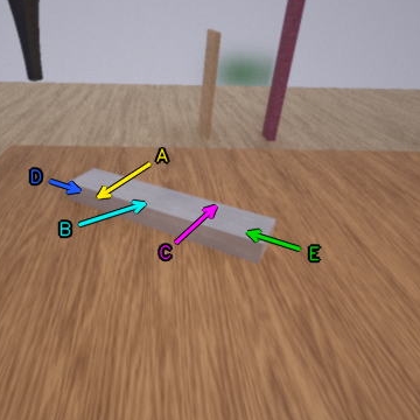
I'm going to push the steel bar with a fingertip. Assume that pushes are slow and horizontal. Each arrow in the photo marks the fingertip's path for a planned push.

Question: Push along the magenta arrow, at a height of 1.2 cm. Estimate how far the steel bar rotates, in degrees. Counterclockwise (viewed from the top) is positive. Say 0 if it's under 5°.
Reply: 25
